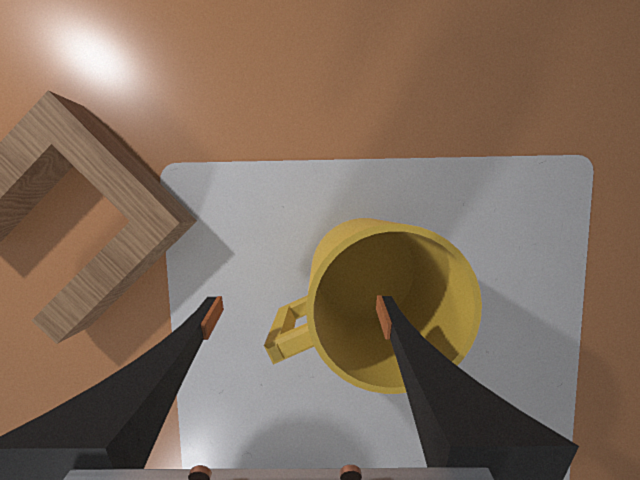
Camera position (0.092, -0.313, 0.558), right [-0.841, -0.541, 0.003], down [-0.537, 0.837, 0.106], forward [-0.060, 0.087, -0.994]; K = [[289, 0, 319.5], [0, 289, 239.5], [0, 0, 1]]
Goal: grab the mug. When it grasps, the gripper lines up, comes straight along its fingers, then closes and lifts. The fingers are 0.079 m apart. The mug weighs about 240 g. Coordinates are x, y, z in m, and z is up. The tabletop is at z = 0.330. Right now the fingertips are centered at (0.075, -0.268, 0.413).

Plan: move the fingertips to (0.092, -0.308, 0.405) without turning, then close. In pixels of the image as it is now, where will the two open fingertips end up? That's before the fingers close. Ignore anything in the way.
(239, 218) and (388, 217)

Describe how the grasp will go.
A finger hits the mug on the way in.
